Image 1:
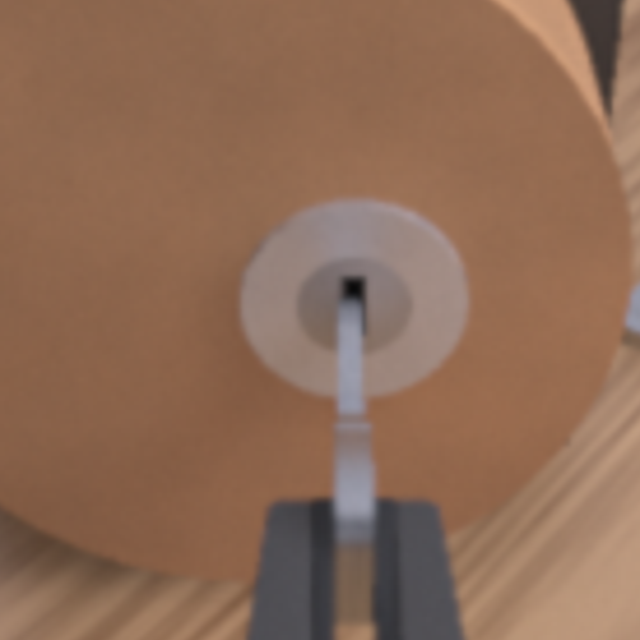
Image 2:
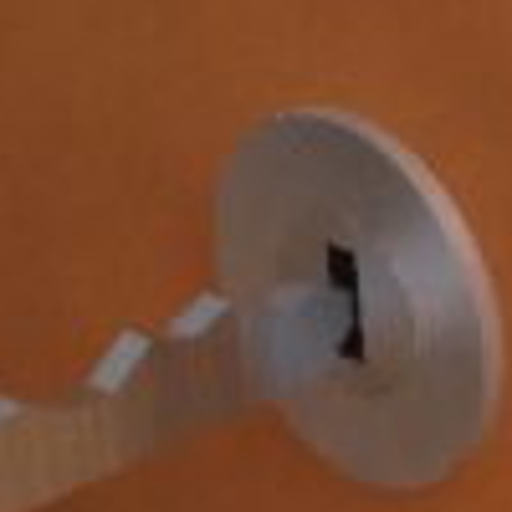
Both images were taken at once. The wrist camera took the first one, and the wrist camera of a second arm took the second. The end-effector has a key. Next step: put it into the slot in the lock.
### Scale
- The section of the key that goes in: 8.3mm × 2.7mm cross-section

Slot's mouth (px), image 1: (354, 307)
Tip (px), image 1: (349, 308)
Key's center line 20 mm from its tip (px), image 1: (350, 406)
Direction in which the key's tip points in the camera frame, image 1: [0.00, -0.66, 0.75]
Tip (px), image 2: (338, 302)
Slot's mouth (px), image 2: (346, 303)
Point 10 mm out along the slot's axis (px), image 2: (225, 355)
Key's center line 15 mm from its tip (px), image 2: (153, 383)
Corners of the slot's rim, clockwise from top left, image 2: (326, 241), (356, 252), (365, 365), (336, 353)
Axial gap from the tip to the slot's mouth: 0.2 mm
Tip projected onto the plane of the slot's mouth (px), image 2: (340, 301)
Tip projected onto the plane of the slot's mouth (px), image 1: (349, 307)
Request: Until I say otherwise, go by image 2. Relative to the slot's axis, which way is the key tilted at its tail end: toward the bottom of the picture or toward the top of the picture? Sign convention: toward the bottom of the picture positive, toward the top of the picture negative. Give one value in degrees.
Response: 0
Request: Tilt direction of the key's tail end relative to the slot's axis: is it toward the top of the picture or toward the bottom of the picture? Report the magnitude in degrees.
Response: 0°
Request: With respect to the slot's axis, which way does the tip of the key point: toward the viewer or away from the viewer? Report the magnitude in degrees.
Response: 0°
